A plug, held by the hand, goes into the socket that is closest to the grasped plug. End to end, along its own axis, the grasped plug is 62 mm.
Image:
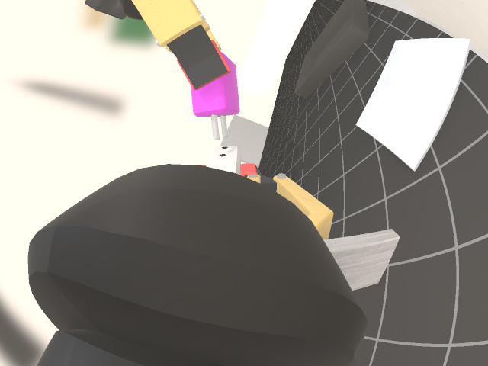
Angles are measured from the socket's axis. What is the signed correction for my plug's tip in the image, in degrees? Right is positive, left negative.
-2.5°
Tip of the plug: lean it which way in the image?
Left
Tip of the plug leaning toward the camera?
Yes
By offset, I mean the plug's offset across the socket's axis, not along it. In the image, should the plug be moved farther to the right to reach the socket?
Yes
